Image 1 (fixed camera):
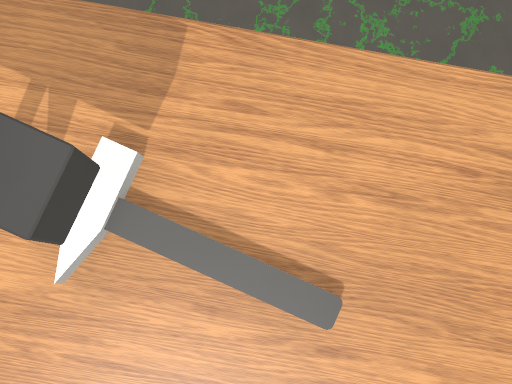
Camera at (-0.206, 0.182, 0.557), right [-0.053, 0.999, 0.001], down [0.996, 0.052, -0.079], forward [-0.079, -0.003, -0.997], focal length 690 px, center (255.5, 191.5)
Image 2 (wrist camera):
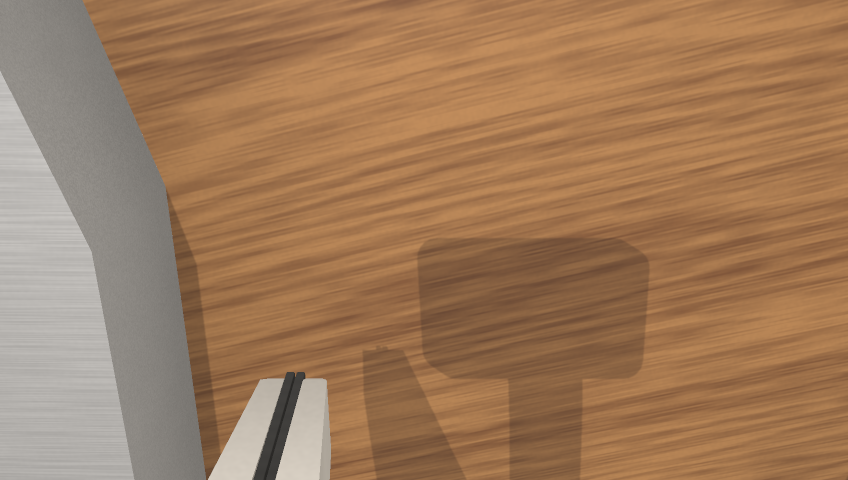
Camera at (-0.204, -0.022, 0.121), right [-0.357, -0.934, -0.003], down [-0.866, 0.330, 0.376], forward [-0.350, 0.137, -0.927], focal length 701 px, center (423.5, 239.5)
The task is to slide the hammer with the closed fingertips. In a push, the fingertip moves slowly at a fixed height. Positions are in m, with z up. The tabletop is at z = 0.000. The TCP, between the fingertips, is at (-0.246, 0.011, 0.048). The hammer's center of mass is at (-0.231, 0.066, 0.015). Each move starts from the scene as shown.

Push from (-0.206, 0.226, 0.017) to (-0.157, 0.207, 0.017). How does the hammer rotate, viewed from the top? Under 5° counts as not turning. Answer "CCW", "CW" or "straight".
CW

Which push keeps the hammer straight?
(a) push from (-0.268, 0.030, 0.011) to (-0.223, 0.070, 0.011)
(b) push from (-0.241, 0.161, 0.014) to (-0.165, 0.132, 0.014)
(a)

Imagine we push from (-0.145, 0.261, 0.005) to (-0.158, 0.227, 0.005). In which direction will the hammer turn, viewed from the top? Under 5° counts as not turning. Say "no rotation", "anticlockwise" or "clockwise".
no rotation

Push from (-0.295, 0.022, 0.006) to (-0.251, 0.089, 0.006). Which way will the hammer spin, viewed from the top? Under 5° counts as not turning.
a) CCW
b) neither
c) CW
c

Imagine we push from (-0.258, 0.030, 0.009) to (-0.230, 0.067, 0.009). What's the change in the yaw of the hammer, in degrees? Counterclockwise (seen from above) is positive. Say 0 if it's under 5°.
0

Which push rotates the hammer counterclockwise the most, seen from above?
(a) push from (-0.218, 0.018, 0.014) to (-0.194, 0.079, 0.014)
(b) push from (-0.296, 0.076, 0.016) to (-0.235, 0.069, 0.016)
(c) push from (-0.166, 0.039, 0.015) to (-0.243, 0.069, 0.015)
(a)

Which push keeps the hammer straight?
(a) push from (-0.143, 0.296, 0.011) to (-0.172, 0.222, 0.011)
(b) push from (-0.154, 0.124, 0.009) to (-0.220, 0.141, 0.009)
(a)

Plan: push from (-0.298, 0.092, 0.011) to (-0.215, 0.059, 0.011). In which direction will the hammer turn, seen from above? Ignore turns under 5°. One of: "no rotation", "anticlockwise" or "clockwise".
no rotation
